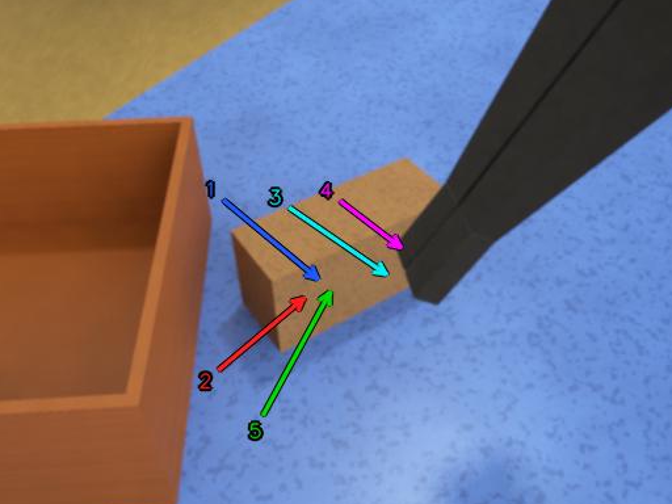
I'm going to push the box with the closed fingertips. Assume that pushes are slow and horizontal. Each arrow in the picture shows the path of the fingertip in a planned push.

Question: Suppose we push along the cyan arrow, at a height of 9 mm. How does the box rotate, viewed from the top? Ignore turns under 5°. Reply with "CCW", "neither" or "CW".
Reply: CW

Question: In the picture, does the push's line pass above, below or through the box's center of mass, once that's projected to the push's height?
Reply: Above it

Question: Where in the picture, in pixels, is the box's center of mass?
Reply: (346, 250)

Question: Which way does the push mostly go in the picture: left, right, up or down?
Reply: right

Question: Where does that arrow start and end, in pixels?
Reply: From (290, 208) to (385, 273)
